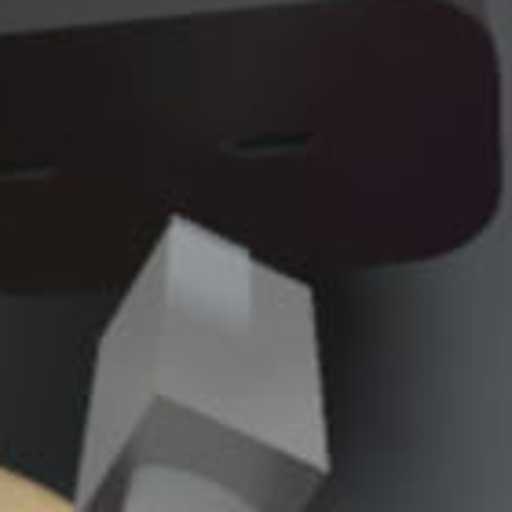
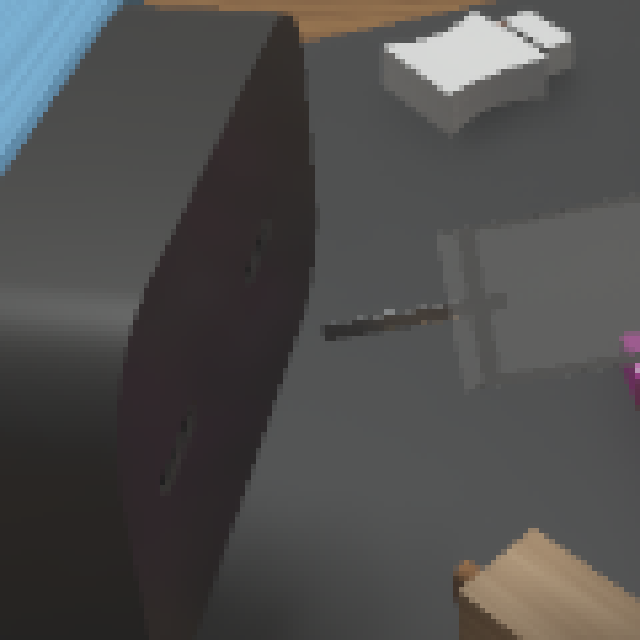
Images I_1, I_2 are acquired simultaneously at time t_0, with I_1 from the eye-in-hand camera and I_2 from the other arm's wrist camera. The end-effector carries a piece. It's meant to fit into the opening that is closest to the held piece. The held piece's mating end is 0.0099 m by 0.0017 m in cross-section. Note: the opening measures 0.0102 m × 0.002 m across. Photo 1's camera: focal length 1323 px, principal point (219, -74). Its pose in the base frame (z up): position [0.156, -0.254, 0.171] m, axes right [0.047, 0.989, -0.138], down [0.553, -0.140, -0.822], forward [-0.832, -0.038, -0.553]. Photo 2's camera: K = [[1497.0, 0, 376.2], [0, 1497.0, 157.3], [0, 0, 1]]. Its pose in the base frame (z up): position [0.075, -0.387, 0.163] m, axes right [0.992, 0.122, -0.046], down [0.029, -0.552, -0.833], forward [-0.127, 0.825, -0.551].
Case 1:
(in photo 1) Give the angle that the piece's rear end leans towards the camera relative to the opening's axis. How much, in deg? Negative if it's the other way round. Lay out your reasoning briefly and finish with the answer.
If it were straight, the piece would be seen about 47° from end-on
It's seen about 31° from end-on
Its rear end leans 47 - 31 = 16° closer to the camera, so its tip points farther from the camera
Answer: 16
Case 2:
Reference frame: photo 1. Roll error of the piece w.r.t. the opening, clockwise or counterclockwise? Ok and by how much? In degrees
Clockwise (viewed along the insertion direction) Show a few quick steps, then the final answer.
Across its tip, its midline runs from (171, 220) to (243, 255)
Matched to the opening, that would run from (167, 242) to (247, 233)
So it's rolled about 36° clockwise
Answer: clockwise, 36°
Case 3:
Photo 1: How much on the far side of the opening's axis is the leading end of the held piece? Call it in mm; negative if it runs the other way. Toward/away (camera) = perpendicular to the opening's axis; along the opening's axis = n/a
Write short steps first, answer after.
Photo 1: tip at (207, 238), opening at (270, 145)
Photo 2: tip at (336, 330), opening at (258, 252)
Let g be the gap along the axis, d the offset away from photo 1's camera, and s the offset to the right in photo 1
s ≈ -7.3 mm
In photo 1 it looks 10.1 mm out along the axis: 0.69 g + 0.73 d + 0.02 s = 10.1
In photo 2 it looks 8.9 mm out along the axis: 0.97 g + 0.13 d + 0.21 s = 8.9
Solving: g = 10.2 mm, d = 4.4 mm
Answer: 4.4
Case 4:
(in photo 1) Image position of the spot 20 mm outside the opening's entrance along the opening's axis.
(275, 278)
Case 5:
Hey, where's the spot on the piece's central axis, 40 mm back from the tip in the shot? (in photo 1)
(198, 488)
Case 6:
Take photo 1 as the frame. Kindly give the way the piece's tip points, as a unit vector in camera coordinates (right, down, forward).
[0.01, -0.30, 0.95]
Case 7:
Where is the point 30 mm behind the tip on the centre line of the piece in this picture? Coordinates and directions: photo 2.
(614, 281)
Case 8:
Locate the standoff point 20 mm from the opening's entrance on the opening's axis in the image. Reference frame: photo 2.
(437, 265)
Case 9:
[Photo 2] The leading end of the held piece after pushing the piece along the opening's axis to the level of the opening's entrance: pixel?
(243, 323)
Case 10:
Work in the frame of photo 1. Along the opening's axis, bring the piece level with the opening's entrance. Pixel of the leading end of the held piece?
(208, 173)
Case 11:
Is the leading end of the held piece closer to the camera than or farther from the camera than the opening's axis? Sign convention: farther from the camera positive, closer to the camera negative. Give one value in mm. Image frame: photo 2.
-3.7
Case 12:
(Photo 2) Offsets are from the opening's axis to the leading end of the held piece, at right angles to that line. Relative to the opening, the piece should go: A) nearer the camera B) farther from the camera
B
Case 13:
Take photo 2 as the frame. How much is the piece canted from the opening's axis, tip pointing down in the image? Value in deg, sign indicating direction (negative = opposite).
14
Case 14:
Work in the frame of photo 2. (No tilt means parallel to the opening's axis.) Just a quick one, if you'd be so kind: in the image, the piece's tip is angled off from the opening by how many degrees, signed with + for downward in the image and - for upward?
+14°
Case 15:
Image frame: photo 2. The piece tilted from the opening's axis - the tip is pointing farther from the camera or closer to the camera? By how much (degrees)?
farther, 9°
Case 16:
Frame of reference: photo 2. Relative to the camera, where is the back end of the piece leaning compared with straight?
Toward the camera
